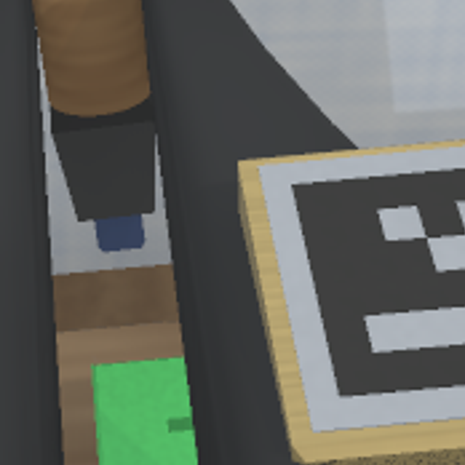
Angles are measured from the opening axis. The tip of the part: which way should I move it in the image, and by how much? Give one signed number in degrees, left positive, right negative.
2°
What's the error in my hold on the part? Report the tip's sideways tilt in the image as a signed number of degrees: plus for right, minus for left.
2°
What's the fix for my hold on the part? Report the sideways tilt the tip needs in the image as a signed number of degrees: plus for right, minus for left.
-2°
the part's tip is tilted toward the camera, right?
yes
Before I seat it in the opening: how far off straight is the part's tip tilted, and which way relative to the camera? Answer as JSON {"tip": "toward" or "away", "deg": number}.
{"tip": "toward", "deg": 3}
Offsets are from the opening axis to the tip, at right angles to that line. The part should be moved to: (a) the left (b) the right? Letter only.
b
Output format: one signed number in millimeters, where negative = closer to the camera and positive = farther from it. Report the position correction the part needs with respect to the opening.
-6
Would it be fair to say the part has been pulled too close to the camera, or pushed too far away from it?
pushed
